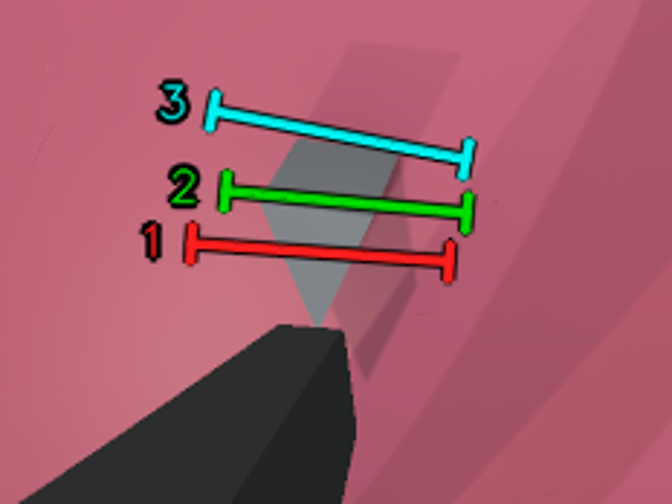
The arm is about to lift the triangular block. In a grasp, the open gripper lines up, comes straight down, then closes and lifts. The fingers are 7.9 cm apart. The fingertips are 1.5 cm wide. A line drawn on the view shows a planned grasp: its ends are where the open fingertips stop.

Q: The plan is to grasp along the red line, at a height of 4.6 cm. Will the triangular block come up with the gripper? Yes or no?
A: No
